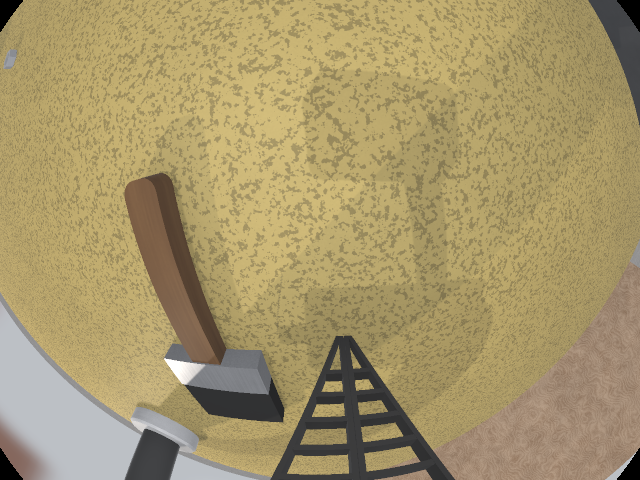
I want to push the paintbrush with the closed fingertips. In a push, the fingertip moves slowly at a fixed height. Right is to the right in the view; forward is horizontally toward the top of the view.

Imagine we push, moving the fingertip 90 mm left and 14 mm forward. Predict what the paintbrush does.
It slides, and turns counterclockwise by about 20° (seen from above).
